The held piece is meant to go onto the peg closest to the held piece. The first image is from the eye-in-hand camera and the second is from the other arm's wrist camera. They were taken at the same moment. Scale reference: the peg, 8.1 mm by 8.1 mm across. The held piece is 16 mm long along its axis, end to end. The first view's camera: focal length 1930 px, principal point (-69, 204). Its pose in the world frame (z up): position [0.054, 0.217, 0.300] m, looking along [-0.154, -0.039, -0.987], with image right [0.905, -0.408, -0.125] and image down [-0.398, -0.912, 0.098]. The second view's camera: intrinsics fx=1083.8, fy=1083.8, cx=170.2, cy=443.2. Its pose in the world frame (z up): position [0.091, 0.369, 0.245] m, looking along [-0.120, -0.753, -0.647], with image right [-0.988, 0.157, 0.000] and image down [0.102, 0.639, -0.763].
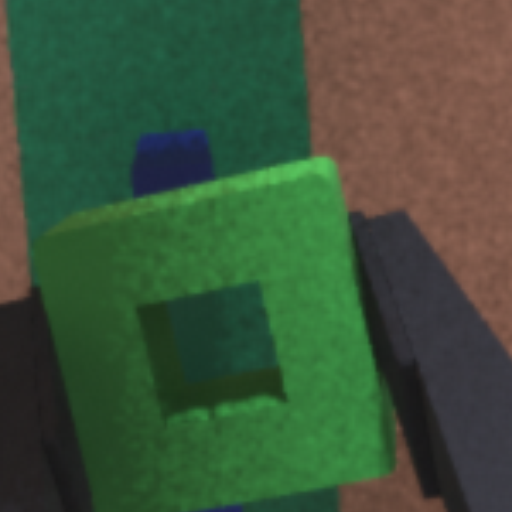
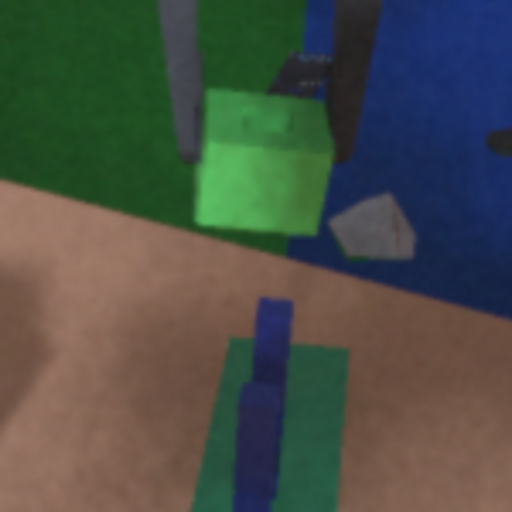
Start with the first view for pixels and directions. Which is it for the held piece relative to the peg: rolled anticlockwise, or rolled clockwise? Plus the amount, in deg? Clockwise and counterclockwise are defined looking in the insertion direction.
anticlockwise, 9 degrees

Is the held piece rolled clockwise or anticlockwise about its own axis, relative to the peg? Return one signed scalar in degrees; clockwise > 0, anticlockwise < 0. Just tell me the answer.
-9

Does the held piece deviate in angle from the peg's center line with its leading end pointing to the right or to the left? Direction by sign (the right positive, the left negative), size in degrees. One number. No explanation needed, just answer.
6

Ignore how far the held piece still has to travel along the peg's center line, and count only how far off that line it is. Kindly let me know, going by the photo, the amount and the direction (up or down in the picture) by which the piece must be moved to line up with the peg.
Up, 5 mm

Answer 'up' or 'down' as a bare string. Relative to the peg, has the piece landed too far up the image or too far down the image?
down
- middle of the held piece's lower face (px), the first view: (228, 318)
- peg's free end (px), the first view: (175, 206)
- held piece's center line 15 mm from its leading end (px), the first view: (212, 352)
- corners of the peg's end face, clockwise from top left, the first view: (130, 169), (213, 162), (219, 243), (137, 250)
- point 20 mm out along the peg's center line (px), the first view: (175, 228)
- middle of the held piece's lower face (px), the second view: (254, 201)
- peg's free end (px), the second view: (259, 395)
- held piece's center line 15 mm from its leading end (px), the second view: (267, 124)
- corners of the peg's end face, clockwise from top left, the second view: (242, 381), (281, 385), (277, 409), (237, 405)
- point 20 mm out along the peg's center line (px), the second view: (265, 312)
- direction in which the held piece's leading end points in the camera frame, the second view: [-0.10, 0.75, 0.66]
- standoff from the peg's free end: 41 mm
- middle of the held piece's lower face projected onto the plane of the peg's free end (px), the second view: (244, 378)
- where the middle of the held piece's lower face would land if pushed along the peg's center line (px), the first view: (217, 254)
